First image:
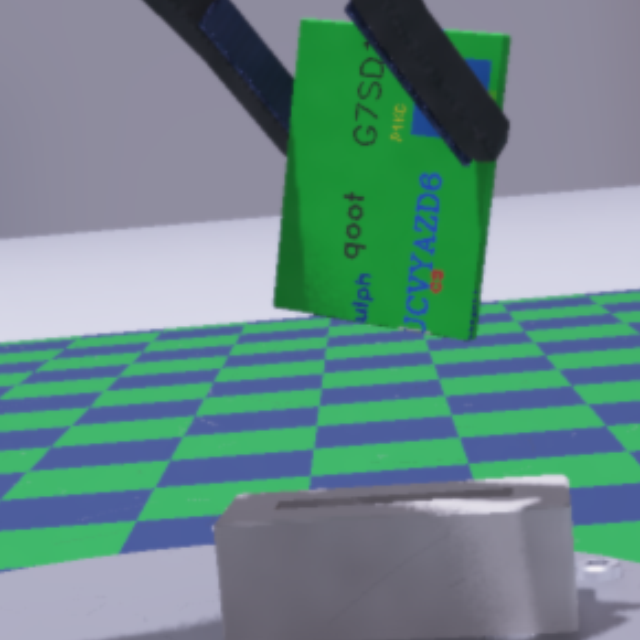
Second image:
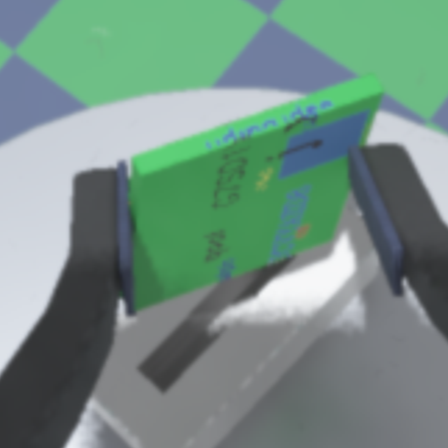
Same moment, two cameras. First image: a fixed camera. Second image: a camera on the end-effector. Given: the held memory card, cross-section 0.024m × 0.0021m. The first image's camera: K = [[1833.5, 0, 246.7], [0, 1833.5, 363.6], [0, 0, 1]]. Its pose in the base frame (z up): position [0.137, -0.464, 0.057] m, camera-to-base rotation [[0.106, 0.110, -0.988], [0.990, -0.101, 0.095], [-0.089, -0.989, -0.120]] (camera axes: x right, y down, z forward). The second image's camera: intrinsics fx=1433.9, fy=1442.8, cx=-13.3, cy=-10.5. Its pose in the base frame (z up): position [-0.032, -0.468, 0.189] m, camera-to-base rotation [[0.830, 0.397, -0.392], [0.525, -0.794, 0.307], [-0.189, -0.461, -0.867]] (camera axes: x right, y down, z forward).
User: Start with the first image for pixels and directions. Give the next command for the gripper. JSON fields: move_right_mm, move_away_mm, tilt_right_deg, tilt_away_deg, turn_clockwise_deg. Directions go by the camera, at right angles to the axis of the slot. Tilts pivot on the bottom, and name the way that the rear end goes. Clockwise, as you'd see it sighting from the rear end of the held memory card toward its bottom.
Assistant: {"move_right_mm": 0.9, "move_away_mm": 2.0, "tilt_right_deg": -11, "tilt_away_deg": 2, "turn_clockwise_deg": -22}

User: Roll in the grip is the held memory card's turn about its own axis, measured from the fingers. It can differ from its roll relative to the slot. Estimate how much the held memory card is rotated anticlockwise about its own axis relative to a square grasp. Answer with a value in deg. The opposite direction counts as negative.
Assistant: +18

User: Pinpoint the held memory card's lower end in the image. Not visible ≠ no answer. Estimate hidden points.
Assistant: x=371, y=323

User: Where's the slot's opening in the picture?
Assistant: x=393, y=498

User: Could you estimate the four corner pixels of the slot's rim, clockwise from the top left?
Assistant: x=279, y=501, x=513, y=487, x=513, y=495, x=274, y=509

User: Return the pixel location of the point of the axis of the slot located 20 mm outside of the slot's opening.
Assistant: x=379, y=320

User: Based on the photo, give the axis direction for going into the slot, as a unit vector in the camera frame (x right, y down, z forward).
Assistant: [0.09, 0.99, 0.12]

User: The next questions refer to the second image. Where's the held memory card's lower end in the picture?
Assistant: x=227, y=269

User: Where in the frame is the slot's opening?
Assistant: x=225, y=302

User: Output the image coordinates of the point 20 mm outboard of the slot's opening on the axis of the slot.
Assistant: x=217, y=252

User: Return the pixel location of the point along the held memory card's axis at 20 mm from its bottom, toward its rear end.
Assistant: x=246, y=183

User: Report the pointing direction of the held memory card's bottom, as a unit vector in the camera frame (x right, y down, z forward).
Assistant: [0.05, 0.57, 0.82]

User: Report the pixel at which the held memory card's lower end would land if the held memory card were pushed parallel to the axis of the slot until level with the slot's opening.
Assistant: x=234, y=318

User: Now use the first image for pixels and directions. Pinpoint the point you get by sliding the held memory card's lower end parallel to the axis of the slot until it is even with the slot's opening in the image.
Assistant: x=386, y=502

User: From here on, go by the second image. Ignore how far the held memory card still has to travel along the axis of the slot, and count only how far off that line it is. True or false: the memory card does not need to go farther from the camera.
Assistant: False
